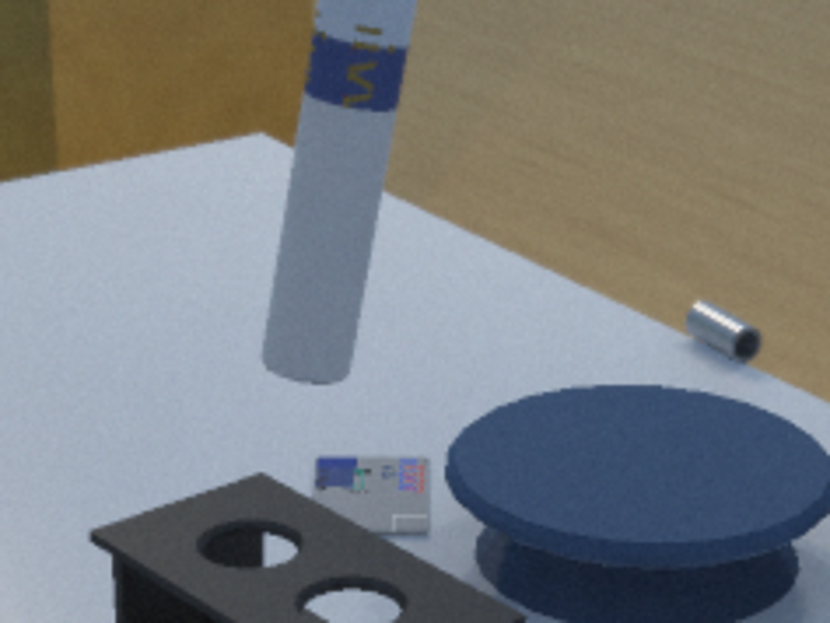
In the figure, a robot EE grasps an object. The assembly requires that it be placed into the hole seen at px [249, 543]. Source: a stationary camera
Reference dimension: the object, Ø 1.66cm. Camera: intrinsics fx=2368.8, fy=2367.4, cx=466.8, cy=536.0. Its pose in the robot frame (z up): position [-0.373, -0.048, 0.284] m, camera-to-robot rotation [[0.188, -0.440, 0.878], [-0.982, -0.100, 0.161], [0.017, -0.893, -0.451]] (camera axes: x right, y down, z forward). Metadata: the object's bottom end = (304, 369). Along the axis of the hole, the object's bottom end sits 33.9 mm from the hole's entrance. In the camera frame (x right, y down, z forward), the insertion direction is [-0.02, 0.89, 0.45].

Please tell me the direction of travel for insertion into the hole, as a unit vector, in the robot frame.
[0.00, 0.00, -1.00]
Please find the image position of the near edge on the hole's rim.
(249, 565)
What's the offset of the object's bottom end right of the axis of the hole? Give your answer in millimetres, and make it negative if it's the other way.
+10.9
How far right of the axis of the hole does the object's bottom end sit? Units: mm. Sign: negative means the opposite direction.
+10.9
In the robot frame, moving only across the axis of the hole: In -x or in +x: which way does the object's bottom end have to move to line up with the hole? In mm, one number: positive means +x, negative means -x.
-6.1
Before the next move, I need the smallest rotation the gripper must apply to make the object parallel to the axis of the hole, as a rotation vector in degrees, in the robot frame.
[-9, -6, 0]
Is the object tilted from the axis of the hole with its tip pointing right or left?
left
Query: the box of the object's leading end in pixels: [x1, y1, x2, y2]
[264, 355, 344, 384]
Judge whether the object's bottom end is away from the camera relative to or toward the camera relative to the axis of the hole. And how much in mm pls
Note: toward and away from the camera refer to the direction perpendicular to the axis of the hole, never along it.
away, 3.3 mm
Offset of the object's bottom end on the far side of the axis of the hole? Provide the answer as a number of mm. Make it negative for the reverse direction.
+3.3
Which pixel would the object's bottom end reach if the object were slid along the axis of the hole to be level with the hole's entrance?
(307, 534)
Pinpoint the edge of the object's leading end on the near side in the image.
(306, 383)
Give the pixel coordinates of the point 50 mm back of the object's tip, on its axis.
(349, 104)
